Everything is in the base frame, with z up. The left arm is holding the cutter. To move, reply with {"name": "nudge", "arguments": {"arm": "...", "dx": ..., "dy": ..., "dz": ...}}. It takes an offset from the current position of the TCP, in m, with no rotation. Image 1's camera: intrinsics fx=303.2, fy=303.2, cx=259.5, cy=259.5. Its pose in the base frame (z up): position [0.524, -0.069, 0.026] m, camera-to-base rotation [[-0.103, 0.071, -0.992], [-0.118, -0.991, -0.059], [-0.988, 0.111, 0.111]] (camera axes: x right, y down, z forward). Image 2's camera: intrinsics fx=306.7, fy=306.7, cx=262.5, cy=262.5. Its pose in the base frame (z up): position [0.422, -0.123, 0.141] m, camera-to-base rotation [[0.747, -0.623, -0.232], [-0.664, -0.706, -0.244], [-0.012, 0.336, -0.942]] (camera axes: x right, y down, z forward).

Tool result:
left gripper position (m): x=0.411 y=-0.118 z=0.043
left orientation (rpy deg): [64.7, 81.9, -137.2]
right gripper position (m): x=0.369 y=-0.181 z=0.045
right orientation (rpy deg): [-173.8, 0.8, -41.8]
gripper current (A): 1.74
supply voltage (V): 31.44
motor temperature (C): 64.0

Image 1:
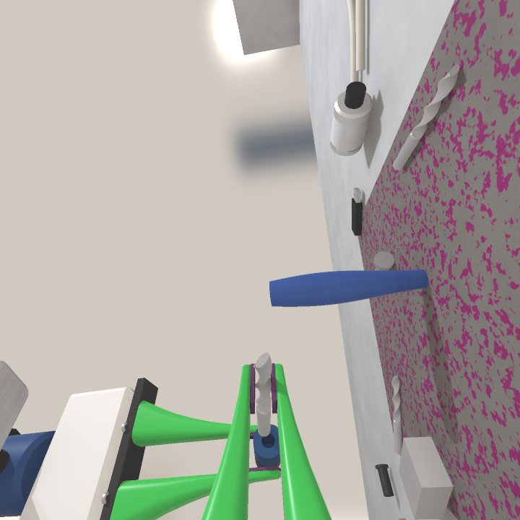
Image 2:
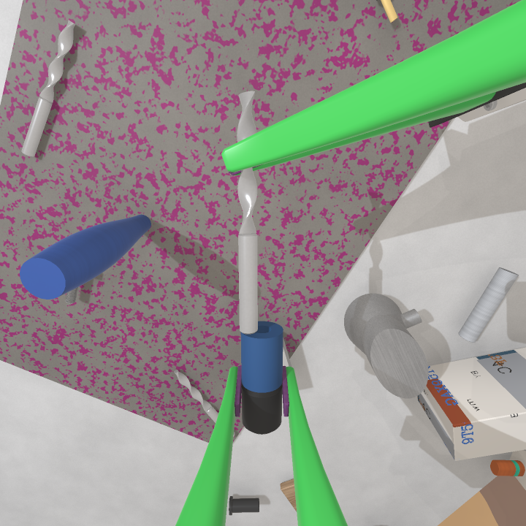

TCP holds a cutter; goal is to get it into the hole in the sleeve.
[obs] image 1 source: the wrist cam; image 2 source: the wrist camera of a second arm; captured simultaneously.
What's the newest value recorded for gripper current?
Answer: 1.74 A
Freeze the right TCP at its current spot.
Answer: {"name": "nudge", "arguments": {"arm": "right", "dx": 0.000, "dy": 0.000, "dz": 0.000}}
